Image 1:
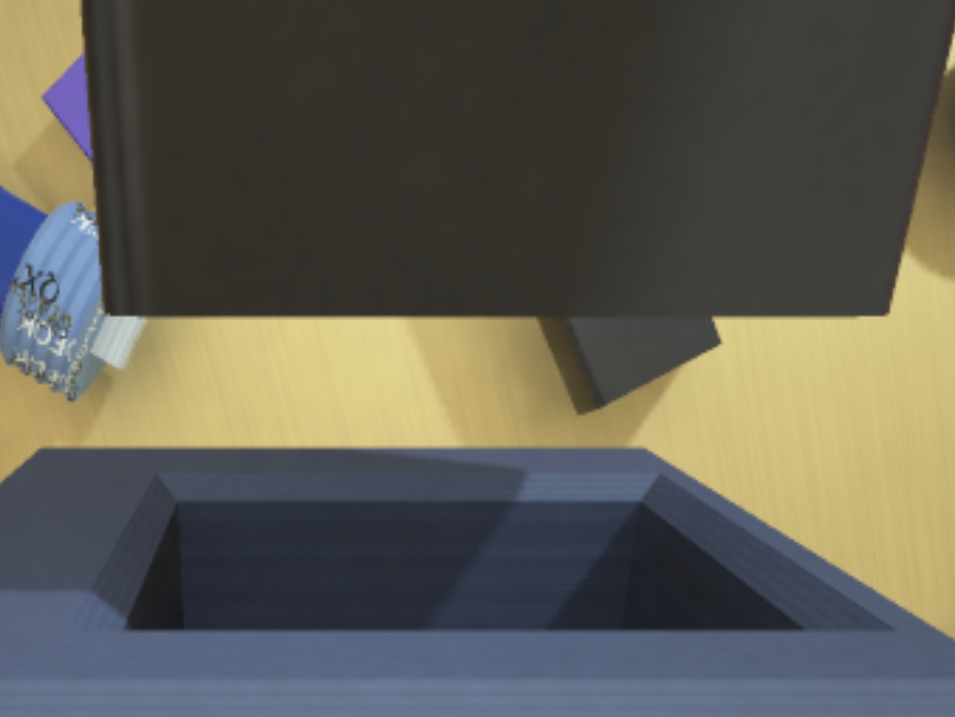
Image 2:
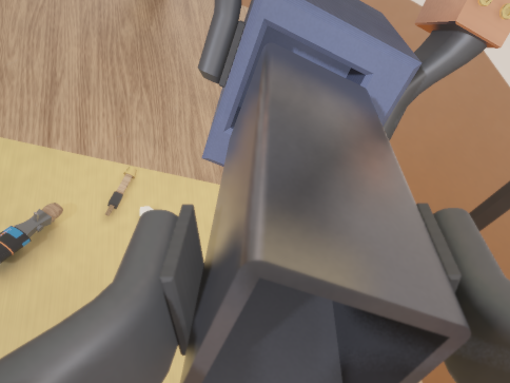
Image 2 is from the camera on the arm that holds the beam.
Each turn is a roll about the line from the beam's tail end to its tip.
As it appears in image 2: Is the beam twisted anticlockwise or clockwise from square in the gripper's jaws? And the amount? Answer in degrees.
Clockwise, 24 deg
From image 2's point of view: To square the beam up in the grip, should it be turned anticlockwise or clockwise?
Anticlockwise
